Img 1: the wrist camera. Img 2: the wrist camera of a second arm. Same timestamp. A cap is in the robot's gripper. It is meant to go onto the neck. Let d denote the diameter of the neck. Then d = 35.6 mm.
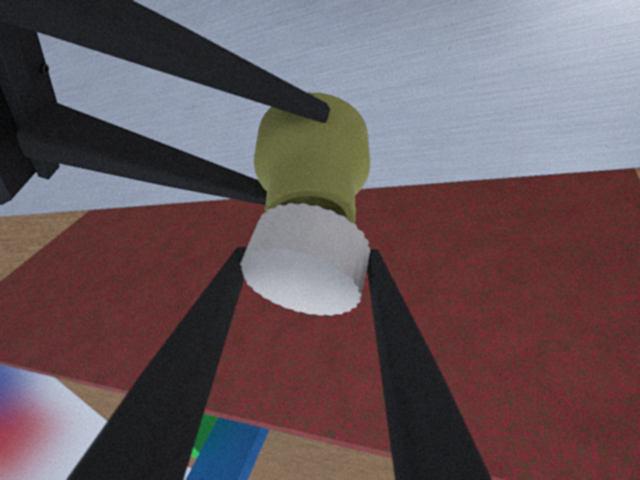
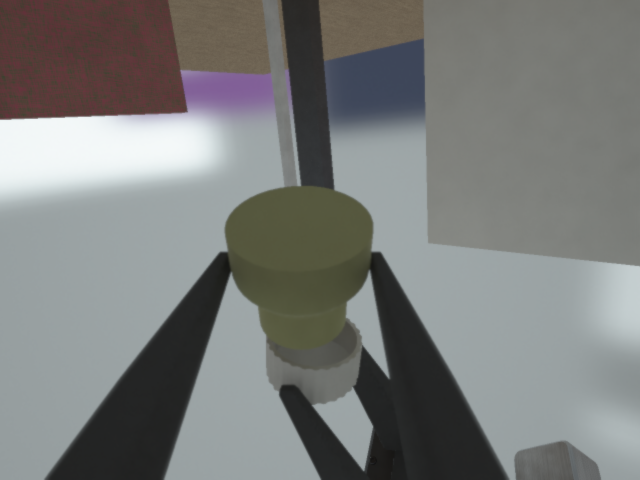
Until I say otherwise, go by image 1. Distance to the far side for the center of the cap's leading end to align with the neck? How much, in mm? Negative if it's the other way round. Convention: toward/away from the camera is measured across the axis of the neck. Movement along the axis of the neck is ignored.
+4
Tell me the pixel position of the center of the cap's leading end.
(312, 242)
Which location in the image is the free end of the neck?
(310, 220)
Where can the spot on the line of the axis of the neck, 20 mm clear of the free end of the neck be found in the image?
(308, 264)
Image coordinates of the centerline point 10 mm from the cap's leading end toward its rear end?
(305, 265)
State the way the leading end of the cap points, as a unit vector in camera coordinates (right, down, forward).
[0.24, -0.79, 0.56]
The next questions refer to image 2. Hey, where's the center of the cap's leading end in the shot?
(314, 335)
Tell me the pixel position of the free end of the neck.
(303, 315)
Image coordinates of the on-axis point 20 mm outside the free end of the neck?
(304, 345)
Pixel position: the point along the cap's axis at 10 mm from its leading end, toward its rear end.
(313, 353)
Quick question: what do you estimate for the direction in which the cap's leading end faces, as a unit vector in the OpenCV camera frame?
[0.06, -0.91, -0.42]
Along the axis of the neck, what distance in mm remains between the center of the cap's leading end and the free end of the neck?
13 mm
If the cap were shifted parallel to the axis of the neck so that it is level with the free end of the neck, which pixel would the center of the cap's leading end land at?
(314, 314)
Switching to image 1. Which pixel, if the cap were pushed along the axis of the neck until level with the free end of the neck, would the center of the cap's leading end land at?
(313, 213)
